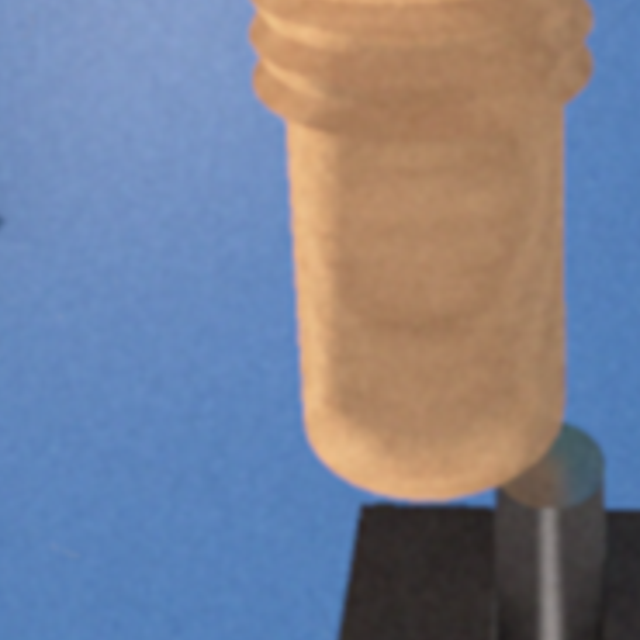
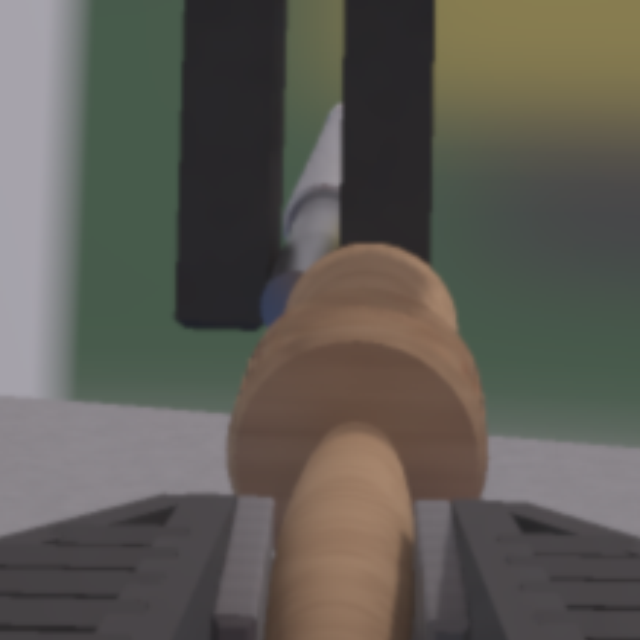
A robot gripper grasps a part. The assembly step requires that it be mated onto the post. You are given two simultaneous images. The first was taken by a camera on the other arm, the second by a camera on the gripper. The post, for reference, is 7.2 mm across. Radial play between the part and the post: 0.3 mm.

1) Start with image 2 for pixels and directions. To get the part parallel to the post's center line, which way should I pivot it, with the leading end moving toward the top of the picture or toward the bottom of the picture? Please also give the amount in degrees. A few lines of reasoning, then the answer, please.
Leading end at (370, 328)
50 mm back along its center line: (348, 531)
If it were straight, that would be at (346, 495)
The difference has a component of 36.4 px toward the bottom of the picture
At about 14.48 px/mm, that's 36.4 / 14.48 = 2.5 mm
Its tail end leans asin(2.5 / 50) = 3° that way, so its leading end points toward the top of the picture
Answer: 3° down

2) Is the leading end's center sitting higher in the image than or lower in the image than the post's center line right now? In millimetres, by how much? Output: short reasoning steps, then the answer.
Leading end at (370, 328), post at (297, 307)
Gap along the axis ≈ 3.4 mm
Pushed straight on, it lands at (371, 320)
Its miss has a component of 12.2 px toward the bottom of the picture
Scale that way ≈ 10.16 px/mm
Offset = 12.2 / 10.16 = 1.2 mm
Answer: 1.2 mm lower

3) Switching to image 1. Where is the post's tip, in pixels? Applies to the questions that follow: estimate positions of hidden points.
(549, 462)

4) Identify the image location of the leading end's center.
(435, 403)

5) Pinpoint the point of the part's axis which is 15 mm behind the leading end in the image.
(428, 189)

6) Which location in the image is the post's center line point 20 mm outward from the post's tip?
(547, 184)

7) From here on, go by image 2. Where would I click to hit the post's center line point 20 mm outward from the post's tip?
(280, 357)

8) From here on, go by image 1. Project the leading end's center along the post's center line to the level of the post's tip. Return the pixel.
(437, 447)

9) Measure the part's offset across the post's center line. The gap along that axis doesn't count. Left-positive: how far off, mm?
7.2 mm
